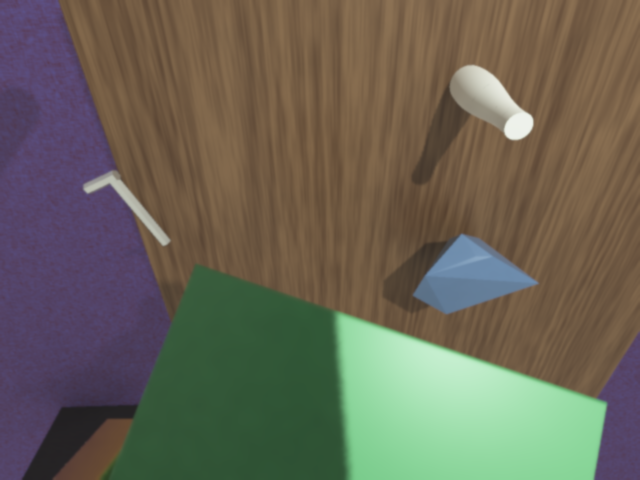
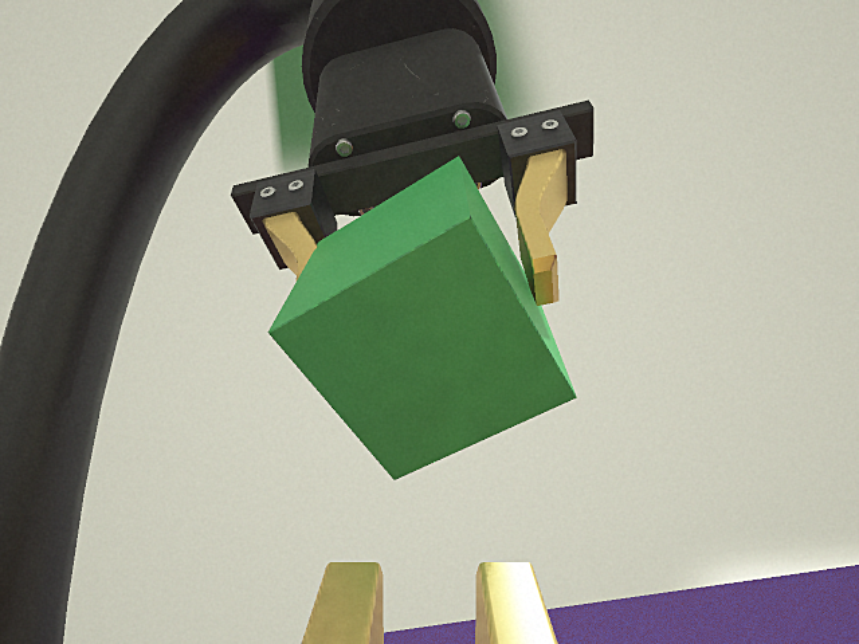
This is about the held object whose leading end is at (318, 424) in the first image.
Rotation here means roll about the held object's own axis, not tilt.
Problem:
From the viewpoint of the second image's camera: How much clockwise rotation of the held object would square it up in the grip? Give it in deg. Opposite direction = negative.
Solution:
+18
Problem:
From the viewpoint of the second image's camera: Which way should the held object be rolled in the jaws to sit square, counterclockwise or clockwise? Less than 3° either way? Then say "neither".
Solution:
clockwise
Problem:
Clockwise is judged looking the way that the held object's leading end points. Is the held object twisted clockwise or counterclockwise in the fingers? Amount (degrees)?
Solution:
clockwise, 18°
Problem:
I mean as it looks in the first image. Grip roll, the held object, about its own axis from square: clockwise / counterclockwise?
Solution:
clockwise
